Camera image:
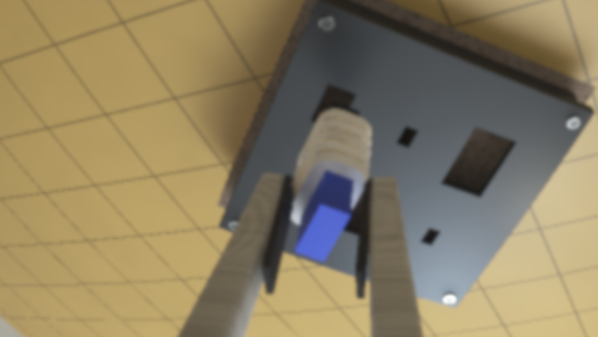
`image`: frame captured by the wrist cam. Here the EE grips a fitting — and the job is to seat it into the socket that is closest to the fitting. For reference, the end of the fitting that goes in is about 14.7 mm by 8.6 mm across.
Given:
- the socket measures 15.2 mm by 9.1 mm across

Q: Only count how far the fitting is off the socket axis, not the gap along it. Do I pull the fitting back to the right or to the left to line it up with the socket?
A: left

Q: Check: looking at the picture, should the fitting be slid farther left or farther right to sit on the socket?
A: Farther left

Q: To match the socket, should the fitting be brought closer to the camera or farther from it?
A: Farther

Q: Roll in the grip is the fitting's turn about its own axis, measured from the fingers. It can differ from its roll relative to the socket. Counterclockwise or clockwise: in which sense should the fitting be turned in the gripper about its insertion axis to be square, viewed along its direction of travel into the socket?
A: Counterclockwise
